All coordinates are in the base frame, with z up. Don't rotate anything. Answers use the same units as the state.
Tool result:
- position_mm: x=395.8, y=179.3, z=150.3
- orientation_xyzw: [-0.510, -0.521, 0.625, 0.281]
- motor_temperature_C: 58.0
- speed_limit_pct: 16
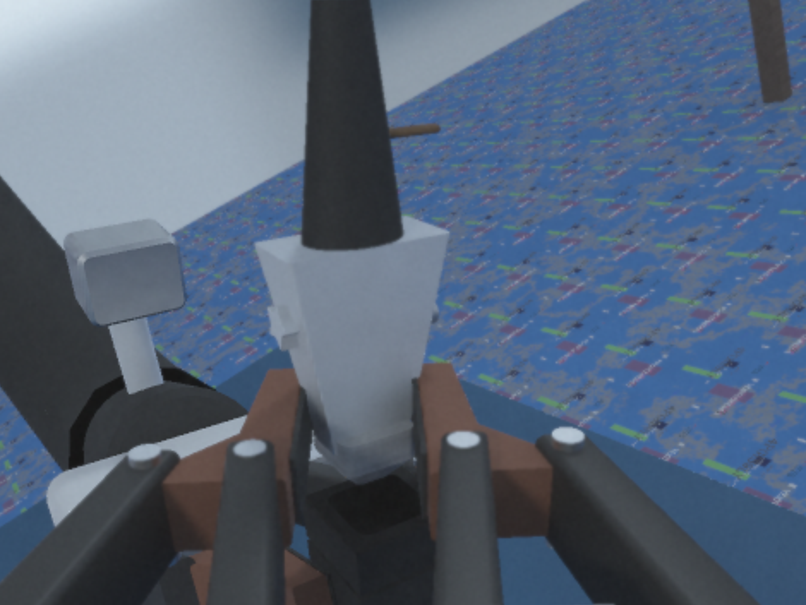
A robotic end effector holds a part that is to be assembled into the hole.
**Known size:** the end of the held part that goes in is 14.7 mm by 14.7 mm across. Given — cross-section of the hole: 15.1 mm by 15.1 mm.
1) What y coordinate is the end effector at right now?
179.3 mm
